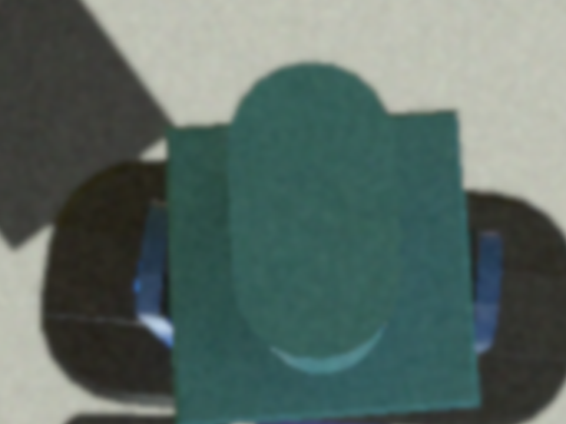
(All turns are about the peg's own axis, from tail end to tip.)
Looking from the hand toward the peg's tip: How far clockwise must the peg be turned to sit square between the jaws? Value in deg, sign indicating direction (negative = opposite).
-9

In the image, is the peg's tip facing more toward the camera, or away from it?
toward
